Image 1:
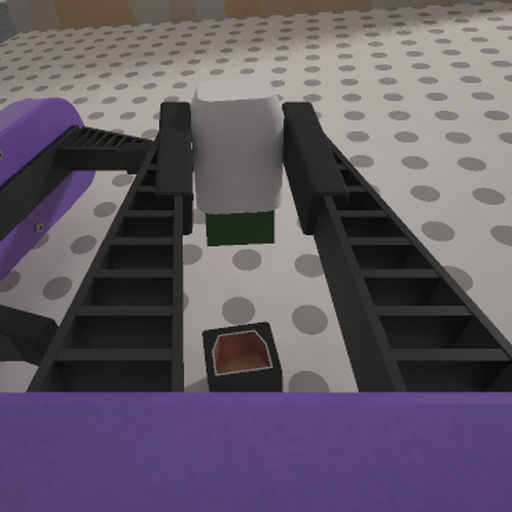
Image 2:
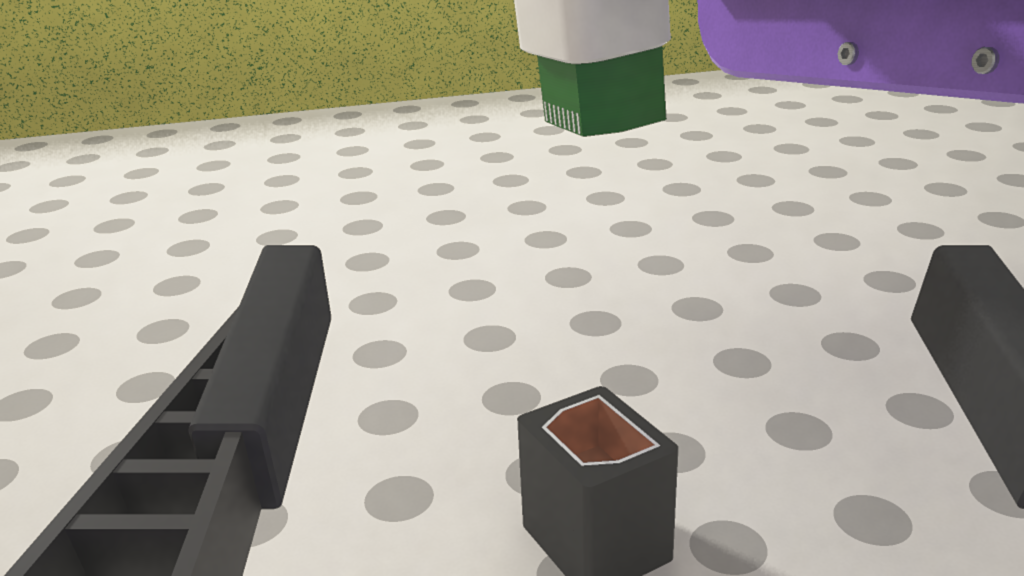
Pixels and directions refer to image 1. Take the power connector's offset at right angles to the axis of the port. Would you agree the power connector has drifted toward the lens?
Yes
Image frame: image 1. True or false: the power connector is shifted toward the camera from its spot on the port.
True
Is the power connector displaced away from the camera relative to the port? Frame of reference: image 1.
No
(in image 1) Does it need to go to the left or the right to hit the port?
left
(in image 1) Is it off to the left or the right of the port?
right
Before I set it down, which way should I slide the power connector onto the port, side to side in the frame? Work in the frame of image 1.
Left
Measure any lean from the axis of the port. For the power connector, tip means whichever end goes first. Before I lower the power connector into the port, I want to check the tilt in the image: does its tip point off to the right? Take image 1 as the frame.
No
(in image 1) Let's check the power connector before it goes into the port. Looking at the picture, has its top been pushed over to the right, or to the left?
Right
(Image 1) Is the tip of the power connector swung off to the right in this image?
No.
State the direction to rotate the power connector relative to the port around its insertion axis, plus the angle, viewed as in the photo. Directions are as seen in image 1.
counterclockwise, 4°
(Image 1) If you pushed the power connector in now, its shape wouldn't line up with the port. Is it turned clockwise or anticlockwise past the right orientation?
It's turned clockwise past it.
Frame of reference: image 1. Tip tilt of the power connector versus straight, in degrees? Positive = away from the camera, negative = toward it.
-4°
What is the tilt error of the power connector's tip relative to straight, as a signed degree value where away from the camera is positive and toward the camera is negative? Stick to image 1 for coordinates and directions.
-4°
